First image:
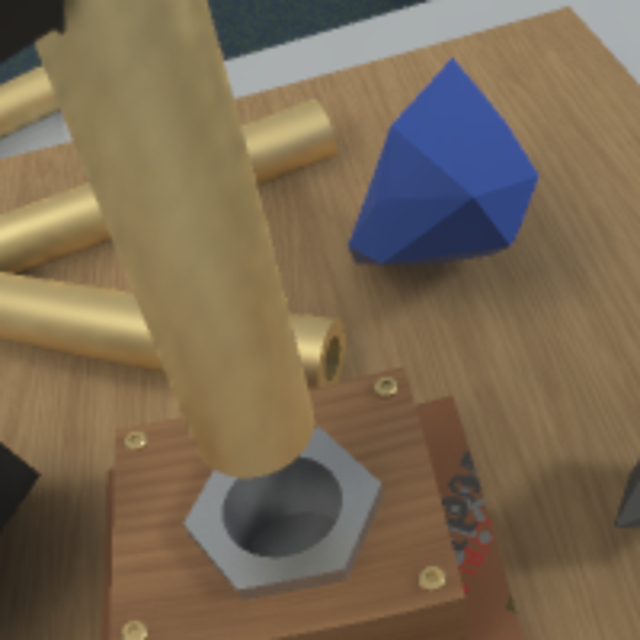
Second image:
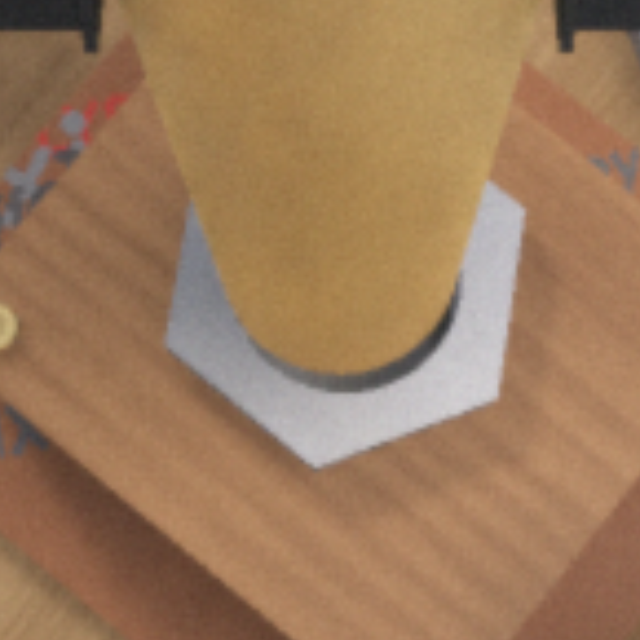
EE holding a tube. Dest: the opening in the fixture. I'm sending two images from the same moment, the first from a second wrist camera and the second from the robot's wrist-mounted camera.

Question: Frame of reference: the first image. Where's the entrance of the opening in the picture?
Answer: [281, 505]
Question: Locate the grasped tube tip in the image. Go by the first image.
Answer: [253, 427]
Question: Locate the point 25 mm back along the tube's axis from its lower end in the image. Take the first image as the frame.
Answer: [226, 343]
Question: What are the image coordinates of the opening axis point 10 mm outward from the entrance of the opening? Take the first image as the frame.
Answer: [273, 480]
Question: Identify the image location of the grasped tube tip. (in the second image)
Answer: [339, 255]
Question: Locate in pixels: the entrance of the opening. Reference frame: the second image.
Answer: [345, 276]
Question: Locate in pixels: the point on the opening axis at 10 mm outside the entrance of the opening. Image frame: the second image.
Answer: [346, 262]
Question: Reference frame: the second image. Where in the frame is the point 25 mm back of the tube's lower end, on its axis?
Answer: [337, 205]
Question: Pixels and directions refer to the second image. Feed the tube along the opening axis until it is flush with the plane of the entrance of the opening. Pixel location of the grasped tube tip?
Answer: [338, 294]
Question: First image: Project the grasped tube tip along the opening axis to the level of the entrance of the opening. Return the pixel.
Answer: [278, 497]
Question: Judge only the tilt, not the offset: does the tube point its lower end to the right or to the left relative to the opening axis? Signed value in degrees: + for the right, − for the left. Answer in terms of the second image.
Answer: 1
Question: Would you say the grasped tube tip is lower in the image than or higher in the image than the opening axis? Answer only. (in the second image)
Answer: lower
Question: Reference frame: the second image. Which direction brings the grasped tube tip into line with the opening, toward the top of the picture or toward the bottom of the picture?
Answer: up
